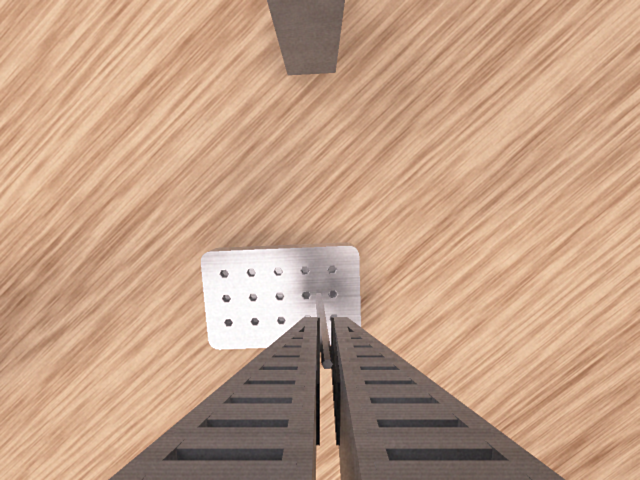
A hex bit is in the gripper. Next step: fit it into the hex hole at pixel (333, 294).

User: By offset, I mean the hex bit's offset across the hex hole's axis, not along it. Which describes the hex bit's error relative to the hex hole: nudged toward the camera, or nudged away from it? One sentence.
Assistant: It's nudged toward the camera.
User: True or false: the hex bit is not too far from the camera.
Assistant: True
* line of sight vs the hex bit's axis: 18.4°
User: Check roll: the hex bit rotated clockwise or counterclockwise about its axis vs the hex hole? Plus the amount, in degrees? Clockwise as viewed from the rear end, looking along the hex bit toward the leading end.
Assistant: Unclear from this view: probably between 29.0° clockwise and 6.0° counterclockwise. A closer look or another angle would help.
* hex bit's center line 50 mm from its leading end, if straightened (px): [317, 347]
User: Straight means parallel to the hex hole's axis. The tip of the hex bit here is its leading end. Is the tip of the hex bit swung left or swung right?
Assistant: It's swung left.
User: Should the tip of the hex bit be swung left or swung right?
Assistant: It should be swung right.
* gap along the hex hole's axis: 6.0 mm
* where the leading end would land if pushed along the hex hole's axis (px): [318, 291]
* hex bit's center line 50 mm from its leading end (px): [325, 347]
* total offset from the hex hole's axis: 7.1 mm
